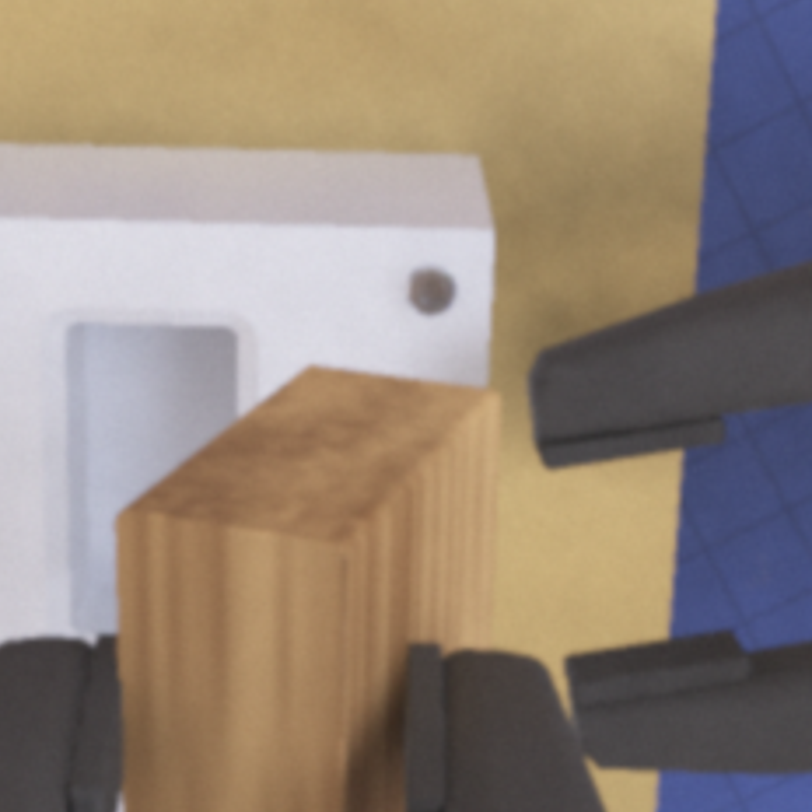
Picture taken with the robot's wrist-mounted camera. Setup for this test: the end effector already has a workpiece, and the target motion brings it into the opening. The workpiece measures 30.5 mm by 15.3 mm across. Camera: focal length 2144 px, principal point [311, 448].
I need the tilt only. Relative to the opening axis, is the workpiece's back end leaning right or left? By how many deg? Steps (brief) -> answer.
Leading end at [396, 569]
30 mm back along its center line: [230, 751]
If it were straight, that would be at [397, 748]
The difference has a component of 162.1 px left
At about 16.21 px/mm, that's 162.1 / 16.21 = 10.0 mm
Its back end leans asin(10.0 / 30) = 19° that way, so its leading end points right
Answer: 19 deg left
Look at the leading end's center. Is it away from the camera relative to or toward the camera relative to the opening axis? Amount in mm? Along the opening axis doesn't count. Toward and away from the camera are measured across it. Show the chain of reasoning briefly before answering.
Leading end at [396, 569], opening at [150, 491]
Gap along the axis ≈ 40.6 mm
Pushed straight in, it lands at [394, 409]
Its miss has a component of 121.0 px toward the camera
Scale that way ≈ 10.19 px/mm
Offset = 121.0 / 10.19 = 11.9 mm
Answer: 11.9 mm toward
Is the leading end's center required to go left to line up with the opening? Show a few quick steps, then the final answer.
Leading end at [396, 569], opening at [150, 491]
Gap along the axis ≈ 40.6 mm
Pushed straight in, it lands at [394, 409]
Its miss has a component of 227.7 px right
Scale that way ≈ 10.74 px/mm
Offset = 227.7 / 10.74 = 21.2 mm
Answer: yes
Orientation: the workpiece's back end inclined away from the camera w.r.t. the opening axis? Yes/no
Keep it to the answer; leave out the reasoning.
yes
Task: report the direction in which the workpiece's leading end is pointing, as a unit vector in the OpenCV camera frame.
[0.38, -0.33, 0.87]
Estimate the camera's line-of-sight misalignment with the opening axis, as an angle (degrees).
20
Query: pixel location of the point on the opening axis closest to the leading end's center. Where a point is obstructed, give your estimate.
[93, 667]
